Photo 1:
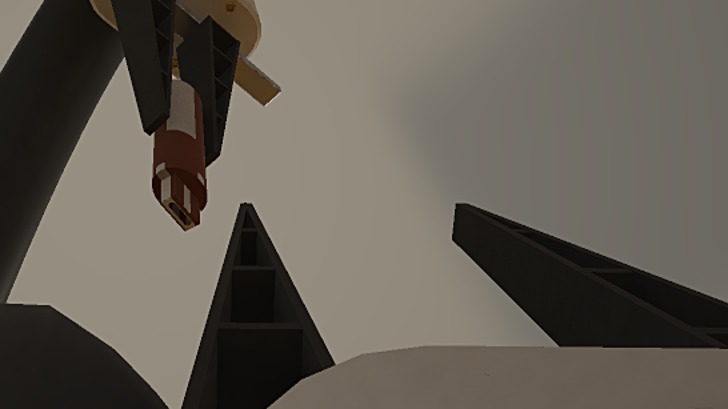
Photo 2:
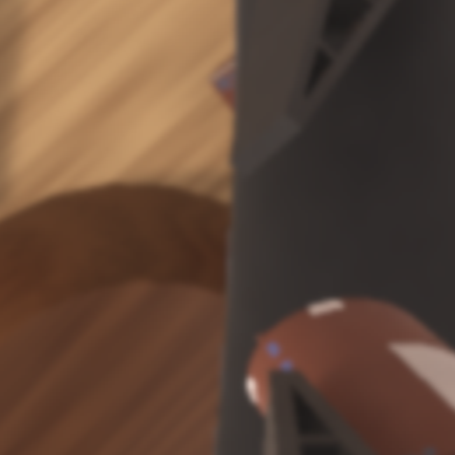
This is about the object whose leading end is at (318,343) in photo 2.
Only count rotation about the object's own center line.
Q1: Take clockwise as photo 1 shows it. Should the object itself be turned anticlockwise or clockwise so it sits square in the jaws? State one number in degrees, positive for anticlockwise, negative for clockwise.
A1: 14
